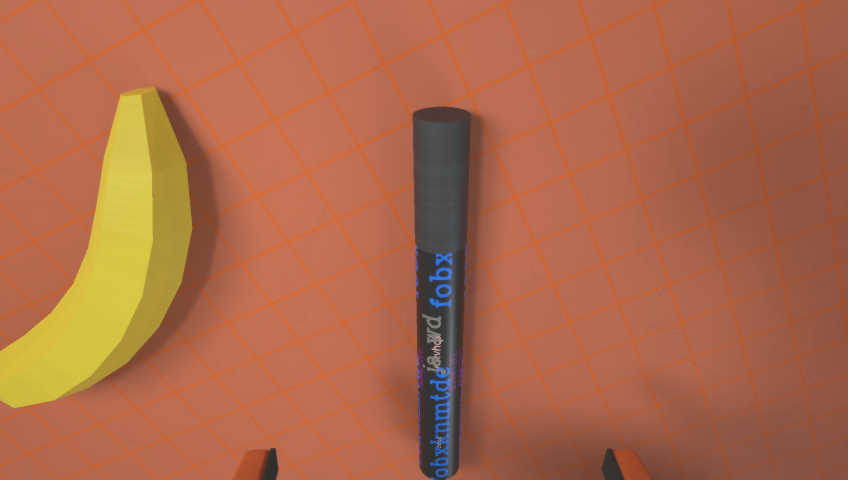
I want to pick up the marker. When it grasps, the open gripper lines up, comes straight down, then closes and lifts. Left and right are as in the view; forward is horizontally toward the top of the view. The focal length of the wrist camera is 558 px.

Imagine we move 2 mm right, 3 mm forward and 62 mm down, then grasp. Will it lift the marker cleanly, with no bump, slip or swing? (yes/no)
yes
